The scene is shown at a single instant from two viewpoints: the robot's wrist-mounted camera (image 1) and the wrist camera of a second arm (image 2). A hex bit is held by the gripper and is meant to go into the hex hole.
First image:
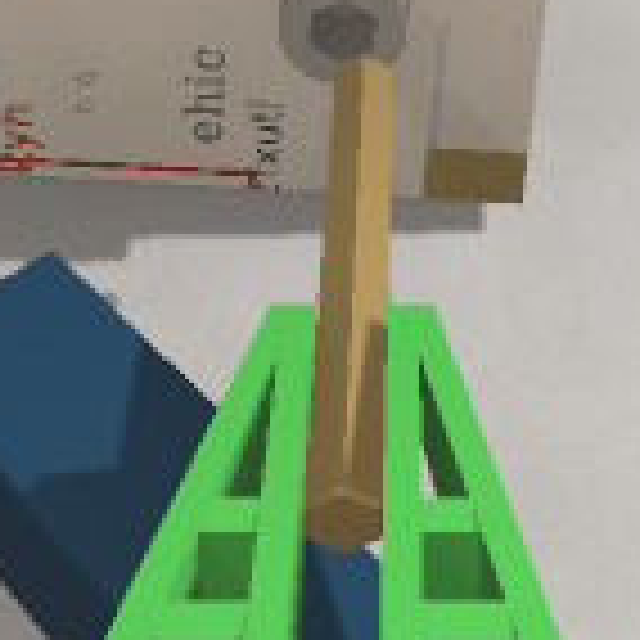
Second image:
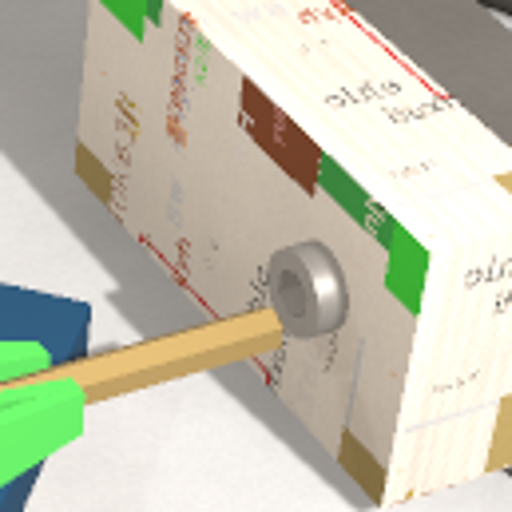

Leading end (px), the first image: (364, 80)
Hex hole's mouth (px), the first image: (342, 31)
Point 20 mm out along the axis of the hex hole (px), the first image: (331, 194)
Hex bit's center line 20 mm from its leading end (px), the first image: (356, 255)
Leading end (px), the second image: (272, 326)
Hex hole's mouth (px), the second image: (292, 294)
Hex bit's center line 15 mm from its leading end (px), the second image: (159, 359)
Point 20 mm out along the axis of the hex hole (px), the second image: (142, 337)
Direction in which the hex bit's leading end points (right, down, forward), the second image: [0.88, -0.24, 0.41]
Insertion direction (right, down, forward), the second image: [0.88, -0.24, 0.41]
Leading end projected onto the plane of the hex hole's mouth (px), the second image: (300, 318)
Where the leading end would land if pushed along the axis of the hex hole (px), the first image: (365, 53)

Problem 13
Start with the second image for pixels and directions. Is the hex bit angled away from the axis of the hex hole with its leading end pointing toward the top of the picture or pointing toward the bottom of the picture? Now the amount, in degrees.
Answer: 0 deg

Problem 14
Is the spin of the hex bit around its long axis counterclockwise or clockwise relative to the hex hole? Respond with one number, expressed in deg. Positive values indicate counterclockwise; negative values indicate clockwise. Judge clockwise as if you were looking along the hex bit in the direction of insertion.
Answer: 4

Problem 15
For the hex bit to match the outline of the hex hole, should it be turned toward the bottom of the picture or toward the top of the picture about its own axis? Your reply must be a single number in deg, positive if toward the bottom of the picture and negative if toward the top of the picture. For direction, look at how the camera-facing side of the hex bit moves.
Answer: 4

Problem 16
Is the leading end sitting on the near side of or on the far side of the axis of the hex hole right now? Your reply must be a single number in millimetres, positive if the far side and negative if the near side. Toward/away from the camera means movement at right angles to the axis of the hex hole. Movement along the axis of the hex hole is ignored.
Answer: 0
